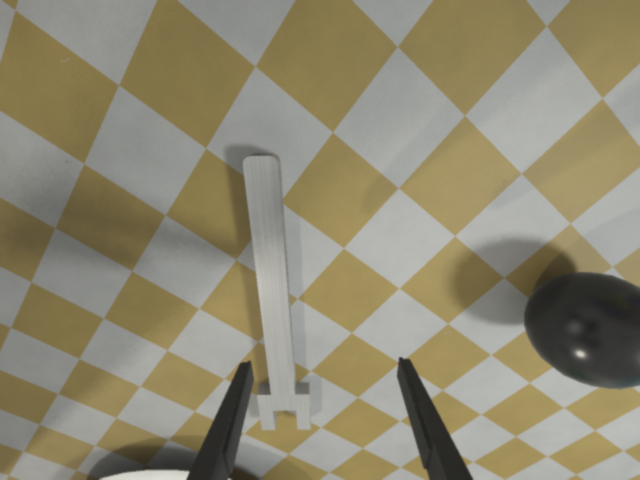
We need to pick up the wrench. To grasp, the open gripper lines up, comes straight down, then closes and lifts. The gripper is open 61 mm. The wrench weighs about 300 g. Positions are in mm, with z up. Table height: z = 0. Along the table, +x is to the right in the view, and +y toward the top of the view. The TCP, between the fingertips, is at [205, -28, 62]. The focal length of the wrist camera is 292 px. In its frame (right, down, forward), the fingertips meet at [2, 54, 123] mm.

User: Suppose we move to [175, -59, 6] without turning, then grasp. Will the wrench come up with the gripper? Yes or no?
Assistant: Yes
